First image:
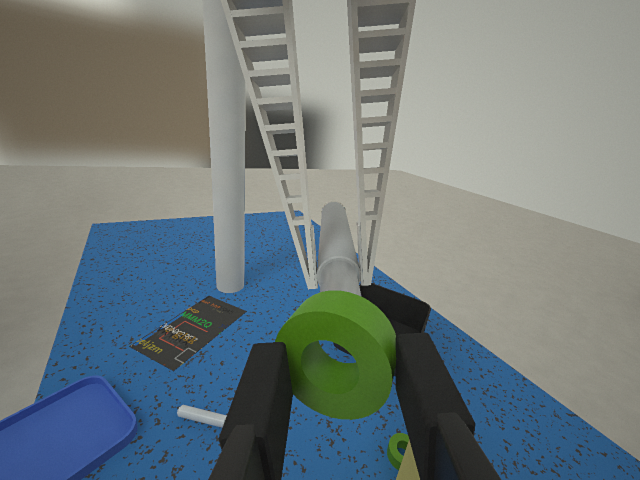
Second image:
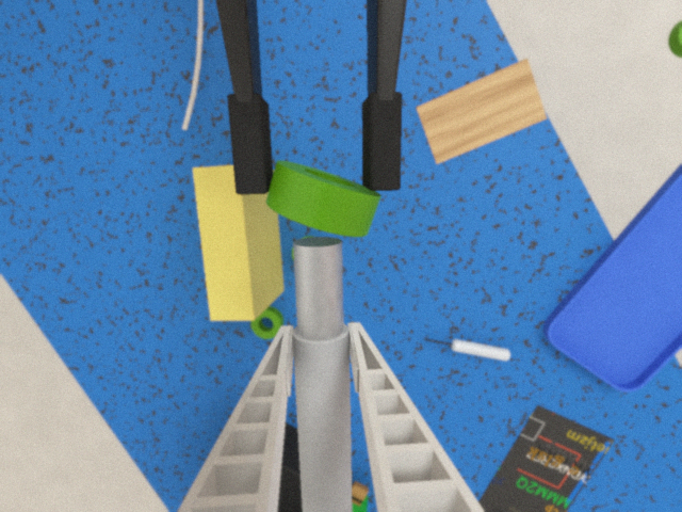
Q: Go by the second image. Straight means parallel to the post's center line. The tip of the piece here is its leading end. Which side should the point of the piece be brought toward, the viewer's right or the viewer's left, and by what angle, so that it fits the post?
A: The viewer's right, 19.1°
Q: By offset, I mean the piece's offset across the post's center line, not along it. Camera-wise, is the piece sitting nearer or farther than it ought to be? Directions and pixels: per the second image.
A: farther
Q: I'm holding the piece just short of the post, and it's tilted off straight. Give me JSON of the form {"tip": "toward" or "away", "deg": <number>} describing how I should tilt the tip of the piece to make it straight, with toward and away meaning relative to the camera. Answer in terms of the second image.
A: {"tip": "toward", "deg": 3.7}
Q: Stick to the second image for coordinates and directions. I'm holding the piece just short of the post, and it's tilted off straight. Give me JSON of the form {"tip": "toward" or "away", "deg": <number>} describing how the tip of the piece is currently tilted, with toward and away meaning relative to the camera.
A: {"tip": "away", "deg": 3.7}
